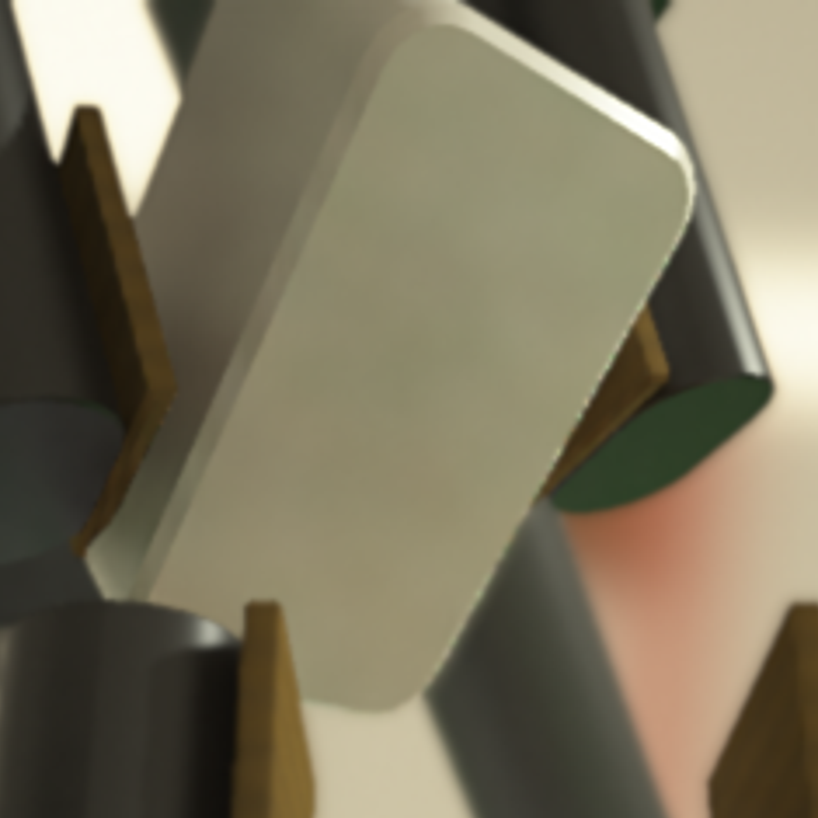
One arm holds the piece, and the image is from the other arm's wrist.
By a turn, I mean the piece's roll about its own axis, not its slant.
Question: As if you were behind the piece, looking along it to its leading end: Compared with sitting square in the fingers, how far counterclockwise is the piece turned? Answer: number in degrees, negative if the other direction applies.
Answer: 19.7
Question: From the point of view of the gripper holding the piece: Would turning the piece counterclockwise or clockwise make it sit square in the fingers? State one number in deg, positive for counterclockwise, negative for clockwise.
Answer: -19.7
